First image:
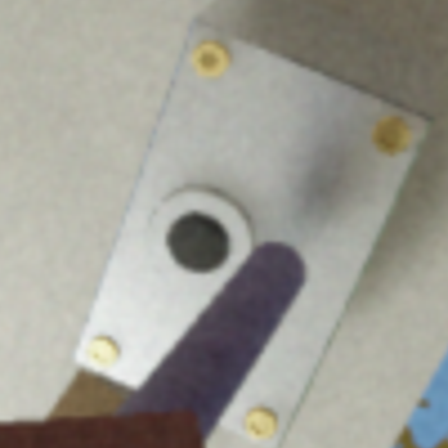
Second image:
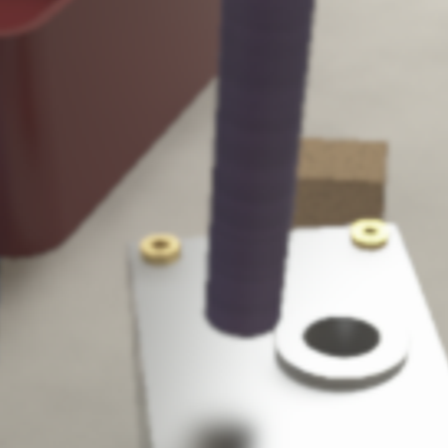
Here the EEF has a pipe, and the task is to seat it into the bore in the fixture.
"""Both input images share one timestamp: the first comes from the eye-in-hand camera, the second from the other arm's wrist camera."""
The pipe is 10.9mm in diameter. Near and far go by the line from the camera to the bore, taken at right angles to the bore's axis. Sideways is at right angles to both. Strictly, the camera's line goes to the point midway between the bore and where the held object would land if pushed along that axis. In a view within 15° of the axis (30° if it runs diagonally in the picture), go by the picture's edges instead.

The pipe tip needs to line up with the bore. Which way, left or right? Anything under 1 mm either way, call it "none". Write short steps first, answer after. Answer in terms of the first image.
Tip at (275, 272), bore at (198, 243)
Gap along the axis ≈ 8.1 mm
Pushed straight in, it lands at (283, 254)
Its miss has a component of 80.2 px right
Scale that way ≈ 5.62 px/mm
Offset = 80.2 / 5.62 = 14.3 mm
Answer: Left

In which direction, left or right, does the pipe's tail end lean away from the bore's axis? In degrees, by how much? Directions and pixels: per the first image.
4° left

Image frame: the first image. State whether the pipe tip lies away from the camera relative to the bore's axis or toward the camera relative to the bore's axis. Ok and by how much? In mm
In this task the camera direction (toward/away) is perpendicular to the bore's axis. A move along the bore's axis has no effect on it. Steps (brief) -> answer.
The first image: tip at (275, 272), bore at (198, 243)
The second image: tip at (243, 314), bore at (342, 336)
Let g be the gap along the axis, d the offset away from the first image's camera, and s the offset to the right in the first image
s ≈ 14.3 mm
In the first image it looks -3.0 mm out along the axis: 0.43 g + 0.9 d - 0.07 s = -3.0
In the second image it looks 2.6 mm out along the axis: 0.83 g + 0.56 d - 0.05 s = 2.6
Solving: g = 8.1 mm, d = -6.1 mm
Answer: 6.1 mm toward

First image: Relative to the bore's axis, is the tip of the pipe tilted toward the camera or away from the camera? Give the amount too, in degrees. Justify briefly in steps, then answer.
If it were straight, the pipe would be seen about 25° from end-on
It's seen about 19° from end-on
Its tail end leans 25 - 19 = 6° toward the camera, so its tip points away from the camera
Answer: 6° away
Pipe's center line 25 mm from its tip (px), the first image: (244, 315)
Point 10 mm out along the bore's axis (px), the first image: (185, 264)
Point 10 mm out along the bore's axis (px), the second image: (344, 277)
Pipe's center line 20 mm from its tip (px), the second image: (253, 192)
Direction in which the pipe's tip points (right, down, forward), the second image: [-0.08, 0.68, 0.73]
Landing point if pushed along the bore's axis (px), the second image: (243, 362)
